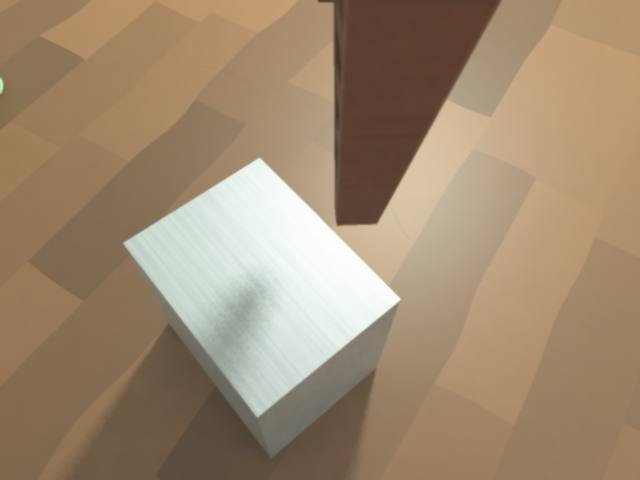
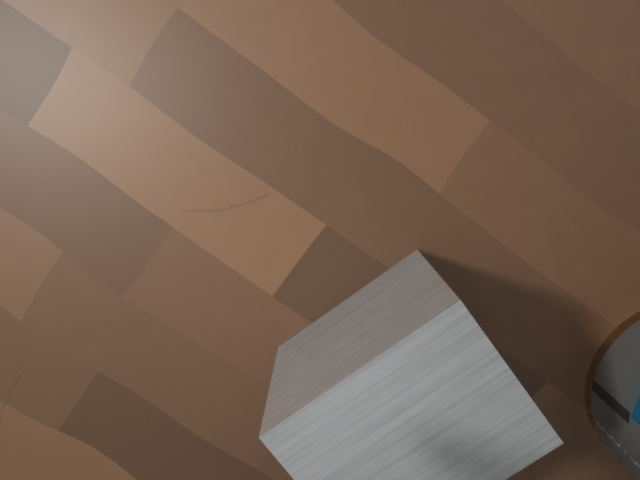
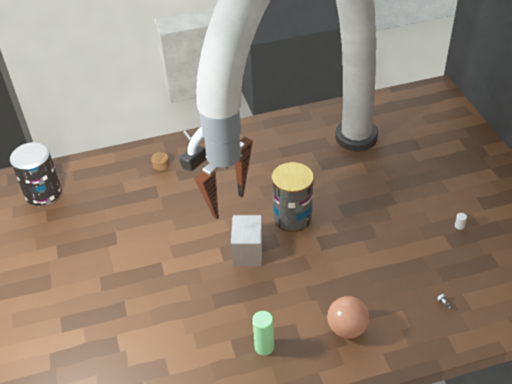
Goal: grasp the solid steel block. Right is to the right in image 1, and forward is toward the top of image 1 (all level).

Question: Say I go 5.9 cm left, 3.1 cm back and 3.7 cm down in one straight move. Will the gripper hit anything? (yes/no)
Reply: no
